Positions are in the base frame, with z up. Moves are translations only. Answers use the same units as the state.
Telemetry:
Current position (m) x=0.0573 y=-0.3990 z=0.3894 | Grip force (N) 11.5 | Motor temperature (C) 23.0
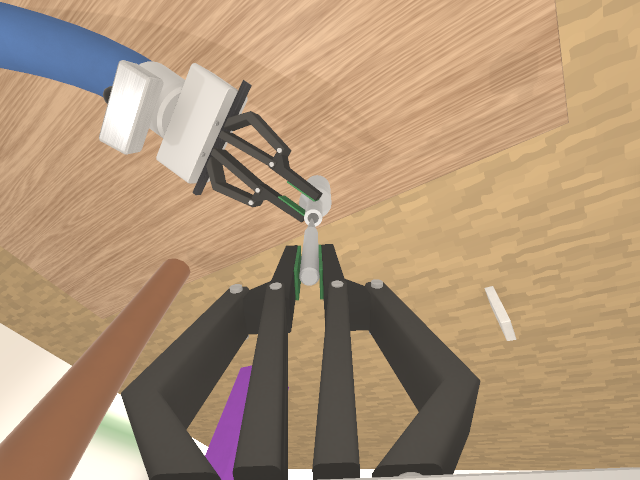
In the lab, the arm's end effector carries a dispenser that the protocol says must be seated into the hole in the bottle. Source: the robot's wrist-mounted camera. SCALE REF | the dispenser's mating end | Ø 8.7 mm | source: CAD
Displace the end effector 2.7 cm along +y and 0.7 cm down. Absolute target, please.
x=0.0573 y=-0.3720 z=0.3824
